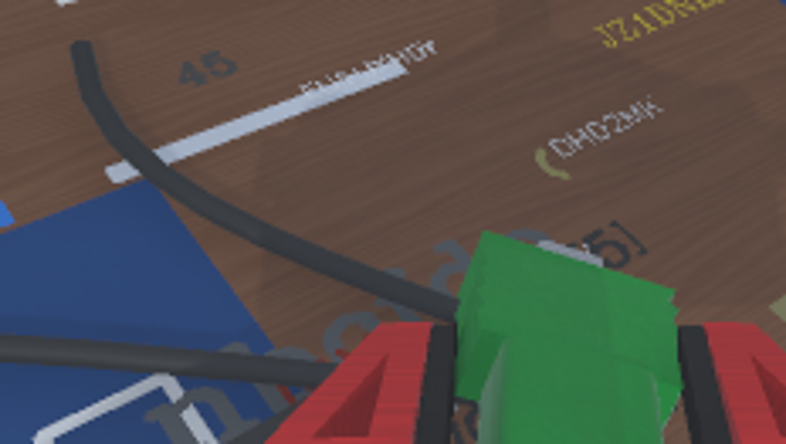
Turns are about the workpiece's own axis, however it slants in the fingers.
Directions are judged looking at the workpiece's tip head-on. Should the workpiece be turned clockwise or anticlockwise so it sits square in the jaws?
Clockwise
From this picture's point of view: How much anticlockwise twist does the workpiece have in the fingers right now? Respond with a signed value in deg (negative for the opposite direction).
-19
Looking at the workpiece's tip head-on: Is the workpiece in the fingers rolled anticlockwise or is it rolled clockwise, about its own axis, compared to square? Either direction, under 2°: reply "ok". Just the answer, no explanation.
Anticlockwise
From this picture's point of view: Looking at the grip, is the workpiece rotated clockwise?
Yes
